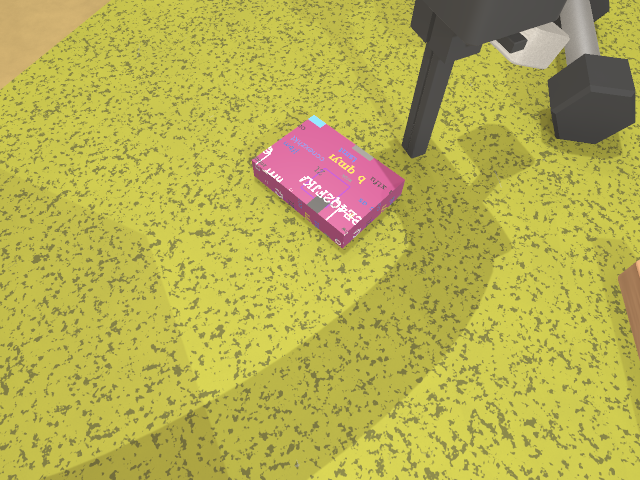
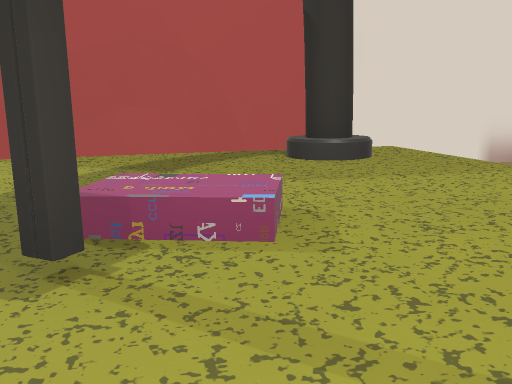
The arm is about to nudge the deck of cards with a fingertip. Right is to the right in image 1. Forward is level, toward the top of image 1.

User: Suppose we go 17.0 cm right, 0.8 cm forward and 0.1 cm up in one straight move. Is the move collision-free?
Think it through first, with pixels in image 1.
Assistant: Path of the gripper's tip: (413, 149) to (631, 142)
Height above the table: 0.6 cm to 0.7 cm
After 11.8 cm, a finger hits the dumbbell at (583, 107).
Answer: No.
